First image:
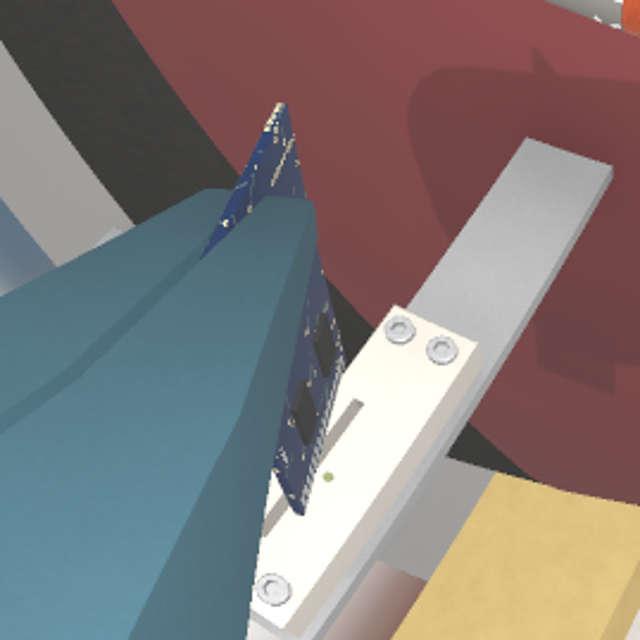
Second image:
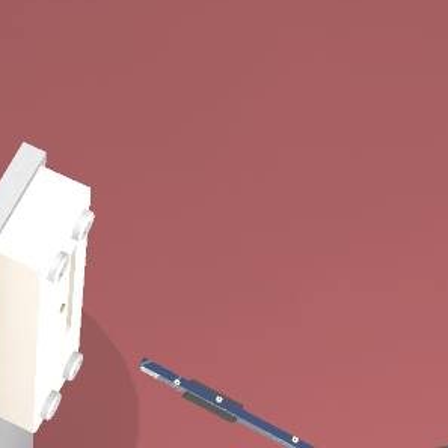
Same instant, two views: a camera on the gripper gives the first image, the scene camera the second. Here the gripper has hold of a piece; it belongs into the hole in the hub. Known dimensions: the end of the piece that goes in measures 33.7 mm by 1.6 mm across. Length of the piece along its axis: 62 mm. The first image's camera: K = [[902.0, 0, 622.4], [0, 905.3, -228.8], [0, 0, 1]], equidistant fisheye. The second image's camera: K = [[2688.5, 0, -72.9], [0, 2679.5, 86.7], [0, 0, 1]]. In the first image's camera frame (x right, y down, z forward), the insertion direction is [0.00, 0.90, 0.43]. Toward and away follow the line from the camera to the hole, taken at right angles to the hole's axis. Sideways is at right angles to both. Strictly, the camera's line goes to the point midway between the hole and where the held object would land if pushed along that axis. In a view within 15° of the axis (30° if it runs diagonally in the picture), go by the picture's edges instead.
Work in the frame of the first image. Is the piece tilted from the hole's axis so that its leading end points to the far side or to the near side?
Near side

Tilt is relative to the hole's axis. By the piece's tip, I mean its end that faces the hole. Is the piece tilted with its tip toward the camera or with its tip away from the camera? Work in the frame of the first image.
It's tilted 4.3° with its tip toward the camera.

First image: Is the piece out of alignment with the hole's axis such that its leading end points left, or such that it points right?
Left

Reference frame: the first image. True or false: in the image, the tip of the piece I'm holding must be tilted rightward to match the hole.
True

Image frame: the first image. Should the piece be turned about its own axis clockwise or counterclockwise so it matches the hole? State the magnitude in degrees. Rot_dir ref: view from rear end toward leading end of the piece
22.8 degrees clockwise

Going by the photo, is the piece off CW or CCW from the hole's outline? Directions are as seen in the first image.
It's off 22.8° CCW.

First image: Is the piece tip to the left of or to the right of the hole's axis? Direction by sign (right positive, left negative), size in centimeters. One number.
0.5
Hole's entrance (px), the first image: (310, 466)
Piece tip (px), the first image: (321, 434)
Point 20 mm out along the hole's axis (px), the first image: (280, 426)
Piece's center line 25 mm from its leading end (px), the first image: (293, 352)
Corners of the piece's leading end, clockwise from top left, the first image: (337, 359), (346, 360), (304, 516), (294, 514)
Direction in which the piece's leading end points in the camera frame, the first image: [-0.04, 0.95, 0.30]
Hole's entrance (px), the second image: (71, 291)
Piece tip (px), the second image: (141, 363)
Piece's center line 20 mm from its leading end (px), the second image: (234, 412)
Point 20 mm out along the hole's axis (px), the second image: (163, 334)
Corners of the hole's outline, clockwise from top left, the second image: (76, 244), (71, 326), (65, 336), (70, 254)
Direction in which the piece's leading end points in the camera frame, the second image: [-0.88, -0.46, 0.12]
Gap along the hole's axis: 1.8 cm
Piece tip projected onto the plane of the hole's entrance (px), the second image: (56, 323)
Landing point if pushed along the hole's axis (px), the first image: (346, 470)

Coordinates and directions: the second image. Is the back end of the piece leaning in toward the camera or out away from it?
away

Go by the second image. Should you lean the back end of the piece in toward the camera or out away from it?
toward
